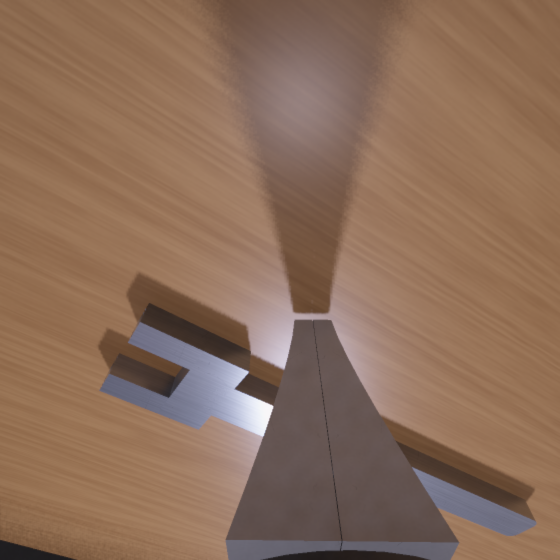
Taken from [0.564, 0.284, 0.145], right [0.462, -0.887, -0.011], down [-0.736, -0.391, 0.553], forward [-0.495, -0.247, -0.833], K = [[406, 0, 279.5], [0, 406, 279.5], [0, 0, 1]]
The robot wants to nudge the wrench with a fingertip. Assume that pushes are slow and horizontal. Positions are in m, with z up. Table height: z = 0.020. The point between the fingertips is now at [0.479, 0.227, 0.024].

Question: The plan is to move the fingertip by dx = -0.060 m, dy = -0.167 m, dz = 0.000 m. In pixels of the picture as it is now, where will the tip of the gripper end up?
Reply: [517, 506]

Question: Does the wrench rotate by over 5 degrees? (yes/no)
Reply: no

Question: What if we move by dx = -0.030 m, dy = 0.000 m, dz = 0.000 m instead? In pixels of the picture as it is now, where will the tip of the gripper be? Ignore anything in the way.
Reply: [277, 372]

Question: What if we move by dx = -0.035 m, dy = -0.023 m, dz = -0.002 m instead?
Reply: [316, 394]

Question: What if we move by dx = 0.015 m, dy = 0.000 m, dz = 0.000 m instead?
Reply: [333, 296]

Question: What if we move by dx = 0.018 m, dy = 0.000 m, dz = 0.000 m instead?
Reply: [337, 290]

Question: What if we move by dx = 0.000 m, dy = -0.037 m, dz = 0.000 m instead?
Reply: [390, 357]

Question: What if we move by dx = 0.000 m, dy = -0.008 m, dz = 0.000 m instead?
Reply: [330, 332]
